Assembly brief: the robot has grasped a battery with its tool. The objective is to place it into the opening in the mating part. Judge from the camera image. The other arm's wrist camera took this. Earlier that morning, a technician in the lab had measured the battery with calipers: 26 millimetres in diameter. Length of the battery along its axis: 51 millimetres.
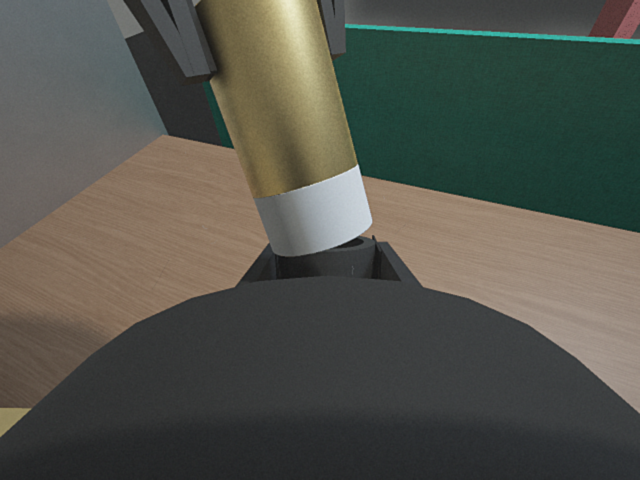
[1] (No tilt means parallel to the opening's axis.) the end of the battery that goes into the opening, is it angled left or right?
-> right
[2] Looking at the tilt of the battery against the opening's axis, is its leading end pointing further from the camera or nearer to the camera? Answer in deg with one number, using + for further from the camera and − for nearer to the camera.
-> 8
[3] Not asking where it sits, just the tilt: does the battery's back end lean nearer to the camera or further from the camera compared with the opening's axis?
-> Nearer
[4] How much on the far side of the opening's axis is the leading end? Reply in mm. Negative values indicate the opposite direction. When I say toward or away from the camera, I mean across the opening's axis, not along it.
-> -38
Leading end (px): [321, 234]
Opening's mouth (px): [328, 241]
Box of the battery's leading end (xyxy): [272, 215, 372, 257]
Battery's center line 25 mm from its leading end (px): [290, 133]
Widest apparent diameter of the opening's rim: 72 px
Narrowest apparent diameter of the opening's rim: 14 px
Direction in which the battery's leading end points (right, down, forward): [0.29, 0.91, 0.30]
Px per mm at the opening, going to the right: 2.6
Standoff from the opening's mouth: 9 mm
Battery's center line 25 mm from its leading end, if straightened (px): [321, 130]
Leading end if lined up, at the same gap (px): [327, 216]
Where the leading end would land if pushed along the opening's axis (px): [322, 269]
